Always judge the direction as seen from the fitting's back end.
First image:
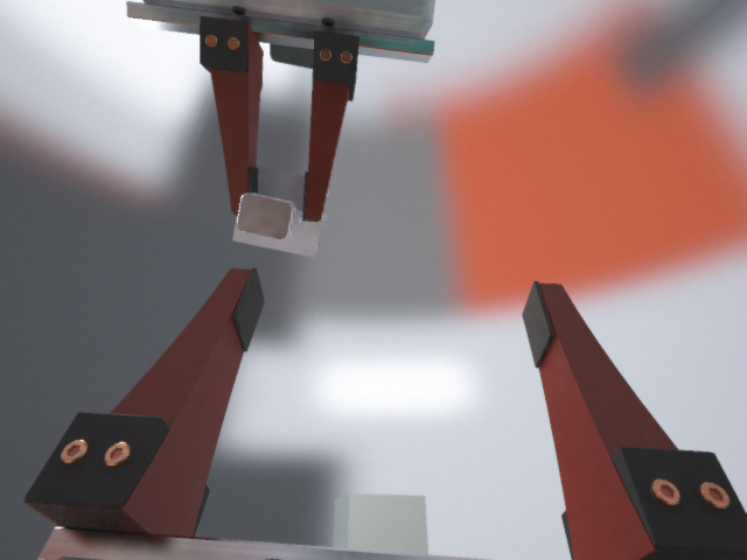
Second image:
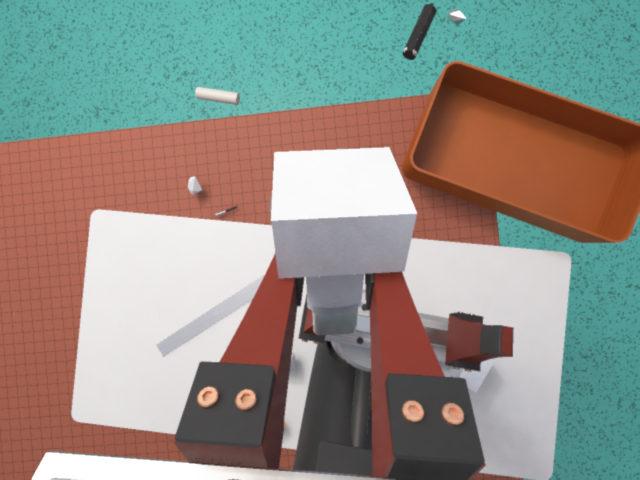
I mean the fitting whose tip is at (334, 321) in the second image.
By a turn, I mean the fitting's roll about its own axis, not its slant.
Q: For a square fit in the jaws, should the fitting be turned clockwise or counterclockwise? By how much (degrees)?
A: Clockwise, 8°
